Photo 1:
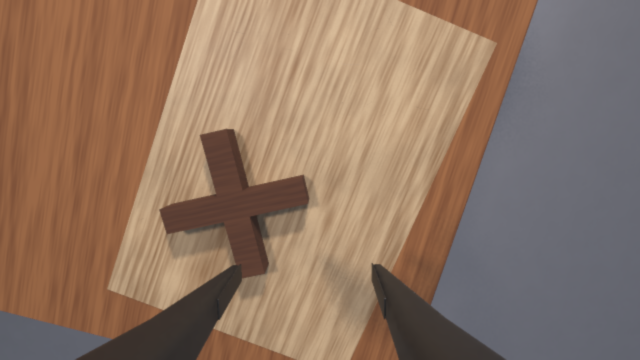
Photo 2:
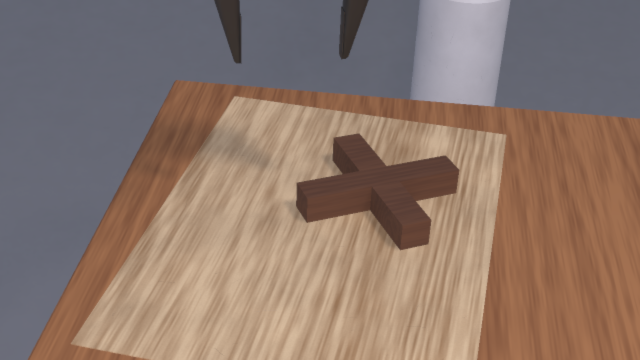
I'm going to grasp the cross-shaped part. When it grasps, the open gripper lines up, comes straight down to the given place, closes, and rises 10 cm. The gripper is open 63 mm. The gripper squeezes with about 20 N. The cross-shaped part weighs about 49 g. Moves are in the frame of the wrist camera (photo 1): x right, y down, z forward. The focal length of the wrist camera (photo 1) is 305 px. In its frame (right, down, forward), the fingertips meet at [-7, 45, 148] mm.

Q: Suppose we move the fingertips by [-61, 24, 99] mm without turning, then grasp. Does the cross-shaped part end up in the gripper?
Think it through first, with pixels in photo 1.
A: Open fingertips: [198, 265] and [275, 264]
Their height above the table: 10 mm
Way in: clear.
The fingers overlap it by 10 mm from their tips.
Width at the pads: 20 mm
Once gripped, the pads press on it head-on.
Weight: about 49 g
Center of mass: [236, 203], 52 mm horizontally from the middle of where it's gripped
The pads can hold that.
Answer: Yes

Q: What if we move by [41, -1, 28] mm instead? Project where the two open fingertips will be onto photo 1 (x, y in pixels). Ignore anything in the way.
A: [325, 255] and [434, 254]

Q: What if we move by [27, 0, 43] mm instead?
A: [302, 251] and [403, 250]

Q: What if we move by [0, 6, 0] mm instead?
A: [241, 283] and [371, 282]
